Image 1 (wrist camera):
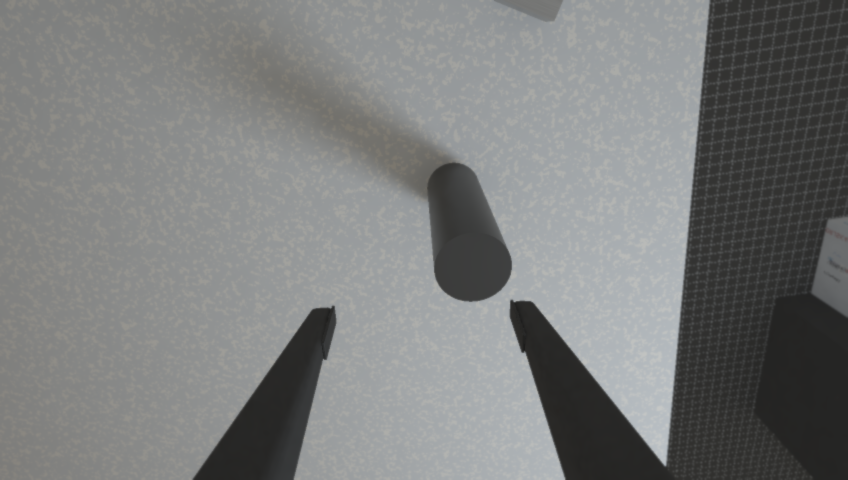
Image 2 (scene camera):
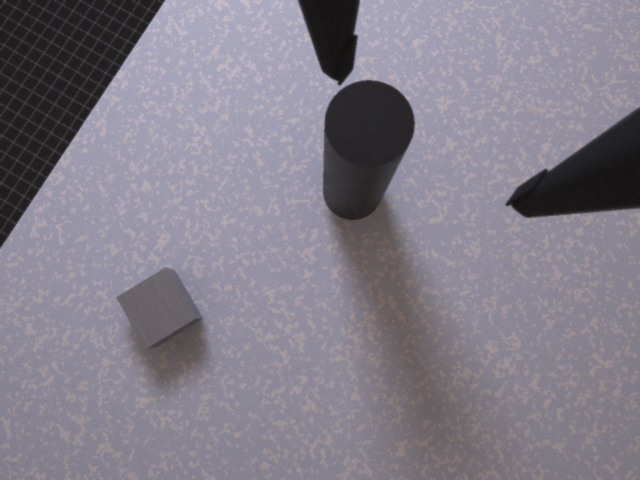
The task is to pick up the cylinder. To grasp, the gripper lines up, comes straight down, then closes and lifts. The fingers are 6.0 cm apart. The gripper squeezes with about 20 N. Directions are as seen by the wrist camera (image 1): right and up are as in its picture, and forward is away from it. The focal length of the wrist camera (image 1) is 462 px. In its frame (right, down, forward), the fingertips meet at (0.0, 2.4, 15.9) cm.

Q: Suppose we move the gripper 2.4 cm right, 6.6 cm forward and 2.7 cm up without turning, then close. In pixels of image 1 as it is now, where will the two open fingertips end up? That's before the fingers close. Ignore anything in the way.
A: (410, 236) and (533, 232)

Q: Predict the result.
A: It's held firmly, and lifts cleanly.
